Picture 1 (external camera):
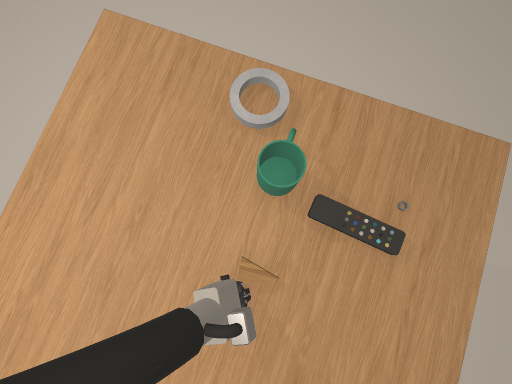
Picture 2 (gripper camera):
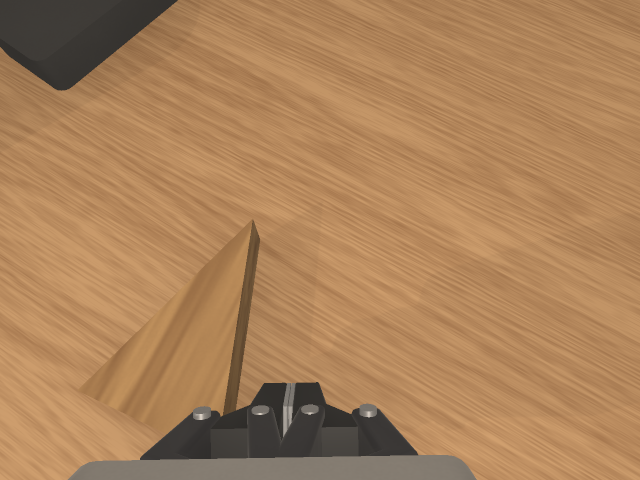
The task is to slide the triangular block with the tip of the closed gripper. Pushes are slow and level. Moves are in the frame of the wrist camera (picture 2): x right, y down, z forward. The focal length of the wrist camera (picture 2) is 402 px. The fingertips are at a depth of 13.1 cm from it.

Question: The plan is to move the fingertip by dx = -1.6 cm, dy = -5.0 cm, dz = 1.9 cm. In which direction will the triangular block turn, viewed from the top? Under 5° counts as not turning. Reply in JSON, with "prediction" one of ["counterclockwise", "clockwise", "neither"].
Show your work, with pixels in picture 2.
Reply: The push goes from (291, 416) to (252, 259).
In picture 2, it goes mostly up.
The center of mass is at (194, 349).
The push's line passes right of the center of mass.
Pushing up, right of the center of mass, turns it counterclockwise.
Answer: {"prediction": "counterclockwise"}

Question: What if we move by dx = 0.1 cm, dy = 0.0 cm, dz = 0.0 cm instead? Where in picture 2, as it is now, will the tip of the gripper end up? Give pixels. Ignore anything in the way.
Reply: (293, 416)

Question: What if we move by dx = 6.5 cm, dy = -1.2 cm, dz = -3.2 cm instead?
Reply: (546, 423)

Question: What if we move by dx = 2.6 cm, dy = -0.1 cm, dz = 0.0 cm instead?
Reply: (372, 412)

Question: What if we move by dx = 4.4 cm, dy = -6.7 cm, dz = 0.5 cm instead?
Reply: (423, 212)
